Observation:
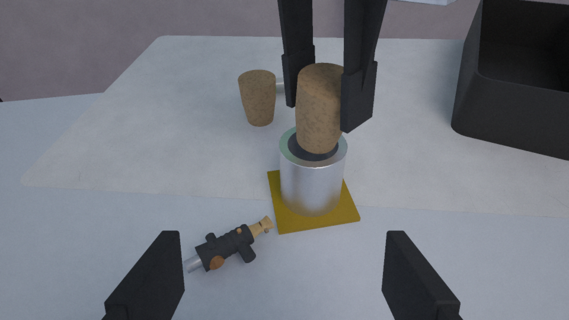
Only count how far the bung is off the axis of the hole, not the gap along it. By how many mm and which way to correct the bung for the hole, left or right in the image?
2.1 mm left

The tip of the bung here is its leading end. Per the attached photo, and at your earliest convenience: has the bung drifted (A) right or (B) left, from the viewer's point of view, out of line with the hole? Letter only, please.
A

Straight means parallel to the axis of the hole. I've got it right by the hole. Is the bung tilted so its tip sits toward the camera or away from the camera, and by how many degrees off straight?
Tip away from the camera, 5.6°

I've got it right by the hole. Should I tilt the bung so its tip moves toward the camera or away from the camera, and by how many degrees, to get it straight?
Tip toward the camera, 5.6°

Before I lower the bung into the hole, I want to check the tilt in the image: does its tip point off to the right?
No

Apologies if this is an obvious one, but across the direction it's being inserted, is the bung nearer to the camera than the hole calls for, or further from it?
further

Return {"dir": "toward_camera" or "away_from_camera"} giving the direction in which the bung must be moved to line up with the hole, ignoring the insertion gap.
{"dir": "toward_camera"}
